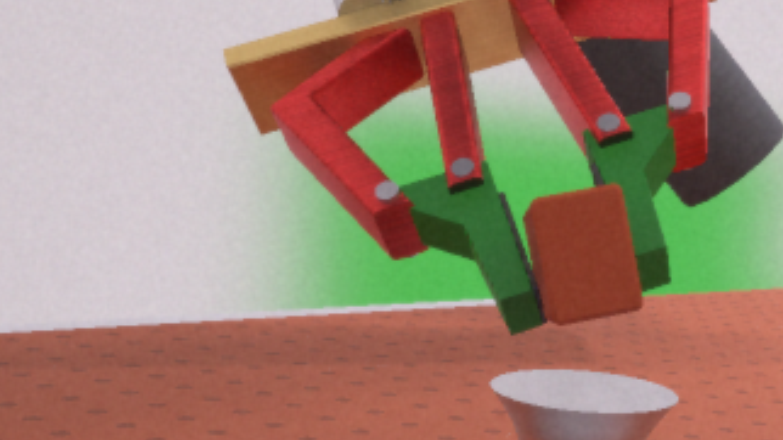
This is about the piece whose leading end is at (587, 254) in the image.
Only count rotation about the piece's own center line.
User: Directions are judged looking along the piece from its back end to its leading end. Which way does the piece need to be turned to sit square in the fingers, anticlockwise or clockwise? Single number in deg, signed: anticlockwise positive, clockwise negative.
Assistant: -7
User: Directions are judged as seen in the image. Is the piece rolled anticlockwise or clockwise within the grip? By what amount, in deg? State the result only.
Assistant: 7 deg clockwise
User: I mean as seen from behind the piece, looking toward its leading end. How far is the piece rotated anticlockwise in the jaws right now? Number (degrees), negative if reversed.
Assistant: 7
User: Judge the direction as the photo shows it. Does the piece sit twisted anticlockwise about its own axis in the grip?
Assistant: No
